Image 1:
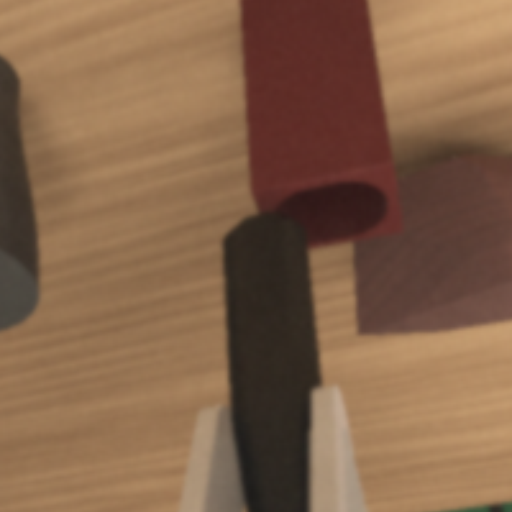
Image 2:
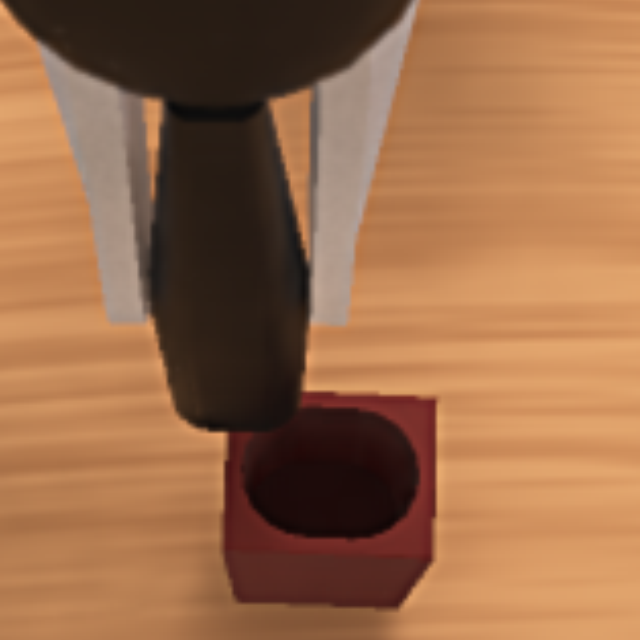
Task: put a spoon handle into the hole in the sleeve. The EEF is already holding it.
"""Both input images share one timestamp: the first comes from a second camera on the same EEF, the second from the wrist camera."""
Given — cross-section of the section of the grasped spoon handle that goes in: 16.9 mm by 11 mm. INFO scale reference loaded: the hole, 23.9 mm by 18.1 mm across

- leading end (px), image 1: (263, 223)
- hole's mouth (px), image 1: (330, 213)
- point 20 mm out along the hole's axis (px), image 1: (339, 294)
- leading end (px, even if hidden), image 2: (237, 399)
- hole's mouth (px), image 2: (330, 472)
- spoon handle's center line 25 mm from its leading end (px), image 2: (233, 340)
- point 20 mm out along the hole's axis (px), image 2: (336, 437)
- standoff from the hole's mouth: 5.7 mm
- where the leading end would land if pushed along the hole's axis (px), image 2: (238, 410)
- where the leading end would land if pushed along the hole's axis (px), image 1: (261, 201)

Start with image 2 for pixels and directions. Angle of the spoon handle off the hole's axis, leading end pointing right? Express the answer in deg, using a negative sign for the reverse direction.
-1

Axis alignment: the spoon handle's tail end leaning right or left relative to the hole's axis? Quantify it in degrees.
1° right

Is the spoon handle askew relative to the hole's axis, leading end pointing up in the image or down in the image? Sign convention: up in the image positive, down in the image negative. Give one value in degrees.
-1

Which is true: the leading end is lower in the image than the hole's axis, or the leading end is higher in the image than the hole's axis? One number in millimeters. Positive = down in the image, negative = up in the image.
-8.7

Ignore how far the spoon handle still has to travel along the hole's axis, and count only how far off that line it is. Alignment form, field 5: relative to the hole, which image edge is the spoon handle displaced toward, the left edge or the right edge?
Left edge

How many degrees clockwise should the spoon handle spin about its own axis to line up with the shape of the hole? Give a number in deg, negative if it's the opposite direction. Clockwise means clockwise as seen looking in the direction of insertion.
1
